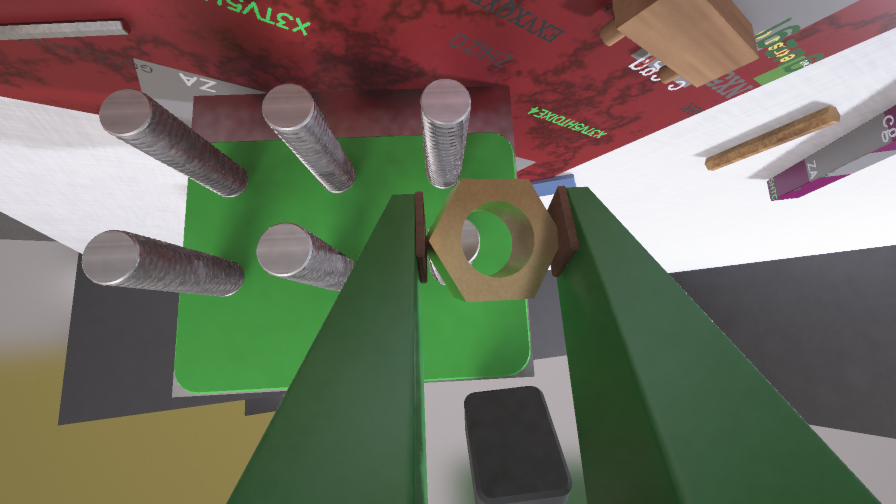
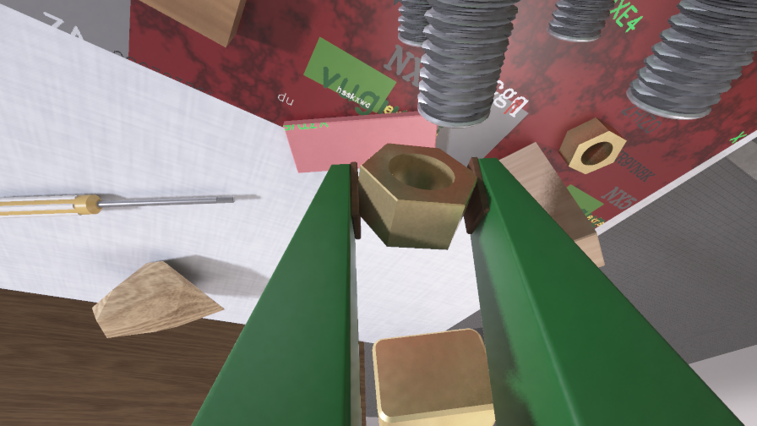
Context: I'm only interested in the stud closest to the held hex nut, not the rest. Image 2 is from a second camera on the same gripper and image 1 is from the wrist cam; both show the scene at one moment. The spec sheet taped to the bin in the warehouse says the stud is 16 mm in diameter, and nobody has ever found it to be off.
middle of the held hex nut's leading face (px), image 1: (480, 243)
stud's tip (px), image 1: (453, 240)
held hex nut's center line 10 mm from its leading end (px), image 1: (493, 240)
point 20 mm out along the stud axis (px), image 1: (456, 223)
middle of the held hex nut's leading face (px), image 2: (421, 170)
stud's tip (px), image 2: (452, 110)
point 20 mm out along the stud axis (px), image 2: (440, 179)
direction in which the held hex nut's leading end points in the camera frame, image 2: [0.14, -0.77, -0.62]
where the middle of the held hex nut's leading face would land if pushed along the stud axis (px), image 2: (427, 120)
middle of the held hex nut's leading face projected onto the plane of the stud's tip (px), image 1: (475, 252)

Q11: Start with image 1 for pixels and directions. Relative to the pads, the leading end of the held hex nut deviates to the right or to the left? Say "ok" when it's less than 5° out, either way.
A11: left

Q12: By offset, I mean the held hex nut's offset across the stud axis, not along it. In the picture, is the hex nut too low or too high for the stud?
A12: It's too low in the picture.

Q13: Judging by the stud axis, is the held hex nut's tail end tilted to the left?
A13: no

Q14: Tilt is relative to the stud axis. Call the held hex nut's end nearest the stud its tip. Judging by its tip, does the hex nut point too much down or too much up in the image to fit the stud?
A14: up
